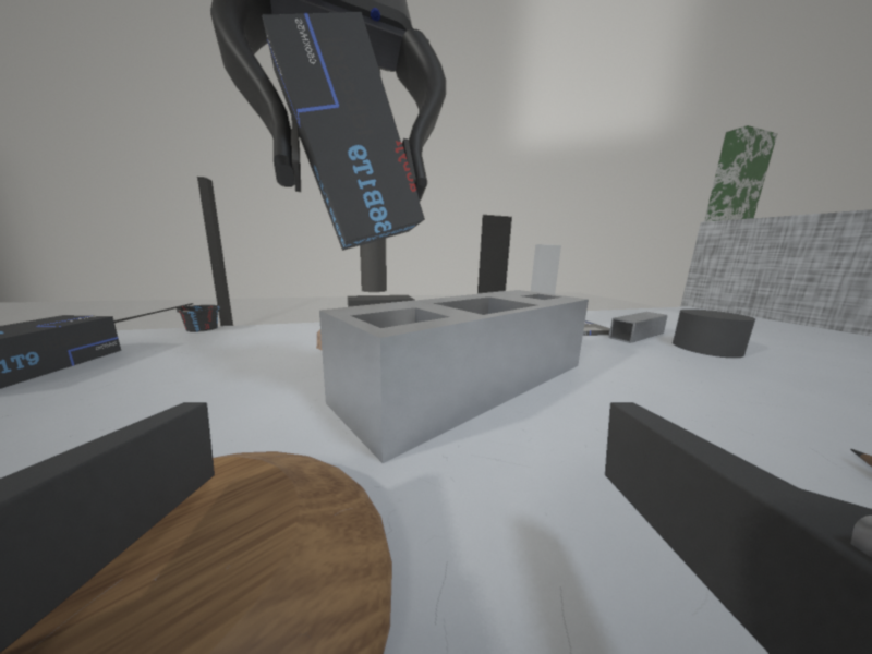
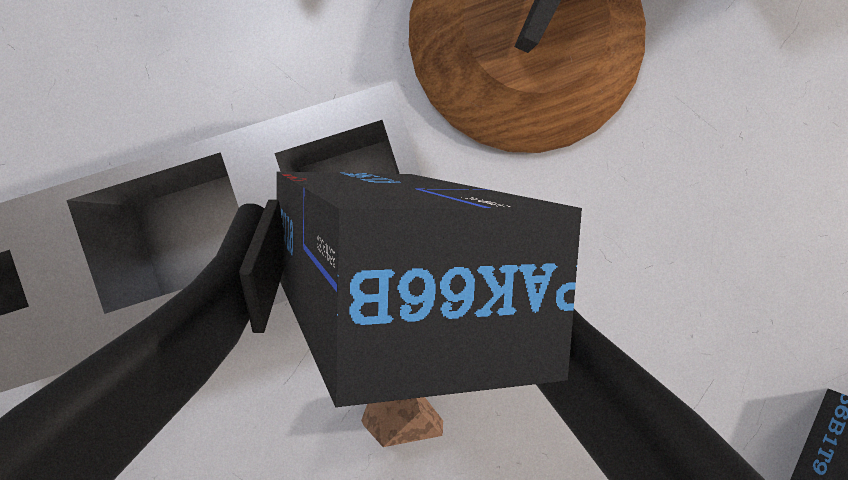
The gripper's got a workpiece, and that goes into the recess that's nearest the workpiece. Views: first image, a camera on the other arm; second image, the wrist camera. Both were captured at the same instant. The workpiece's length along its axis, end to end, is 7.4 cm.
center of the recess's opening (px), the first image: [400, 316]

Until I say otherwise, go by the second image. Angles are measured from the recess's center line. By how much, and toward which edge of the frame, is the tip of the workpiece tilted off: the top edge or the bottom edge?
9° toward the top edge

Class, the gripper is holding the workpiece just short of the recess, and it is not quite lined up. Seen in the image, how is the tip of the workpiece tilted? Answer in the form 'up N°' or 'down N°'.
up 9°
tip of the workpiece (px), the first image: [381, 236]
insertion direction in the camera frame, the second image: [-0.04, -0.02, 1.00]

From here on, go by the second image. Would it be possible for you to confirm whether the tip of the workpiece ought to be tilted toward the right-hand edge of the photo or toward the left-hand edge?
It ought to be tilted toward the right-hand edge.

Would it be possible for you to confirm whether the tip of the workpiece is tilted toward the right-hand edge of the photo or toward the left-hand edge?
It is tilted toward the left-hand edge.
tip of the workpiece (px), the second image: [345, 222]
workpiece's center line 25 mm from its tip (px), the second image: [370, 239]

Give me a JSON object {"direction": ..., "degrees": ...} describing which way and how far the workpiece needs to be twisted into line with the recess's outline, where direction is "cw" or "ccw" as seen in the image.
{"direction": "ccw", "degrees": 18}

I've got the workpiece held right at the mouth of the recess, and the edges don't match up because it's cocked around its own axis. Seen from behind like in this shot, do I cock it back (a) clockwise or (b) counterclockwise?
b
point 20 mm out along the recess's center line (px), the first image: [400, 268]
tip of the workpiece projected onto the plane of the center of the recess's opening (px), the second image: [356, 223]

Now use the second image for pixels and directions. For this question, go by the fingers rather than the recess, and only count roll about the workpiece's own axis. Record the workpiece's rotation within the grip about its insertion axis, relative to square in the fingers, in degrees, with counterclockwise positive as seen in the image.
-2°

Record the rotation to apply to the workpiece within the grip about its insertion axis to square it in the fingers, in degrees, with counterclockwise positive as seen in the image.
+2°
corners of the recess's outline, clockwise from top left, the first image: [349, 315], [415, 307], [450, 317], [380, 328]
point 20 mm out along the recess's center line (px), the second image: [333, 170]
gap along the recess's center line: 33.0 mm
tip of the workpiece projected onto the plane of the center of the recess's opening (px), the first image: [382, 310]
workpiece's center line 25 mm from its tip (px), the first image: [361, 176]

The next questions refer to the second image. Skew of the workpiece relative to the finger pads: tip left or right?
left

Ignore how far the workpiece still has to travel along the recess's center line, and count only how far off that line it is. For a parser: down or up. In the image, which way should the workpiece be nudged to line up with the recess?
up

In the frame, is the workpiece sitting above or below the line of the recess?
Below
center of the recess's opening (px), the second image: [341, 176]

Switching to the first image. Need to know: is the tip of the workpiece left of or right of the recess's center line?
left

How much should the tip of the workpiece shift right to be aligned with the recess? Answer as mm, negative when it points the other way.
7.8
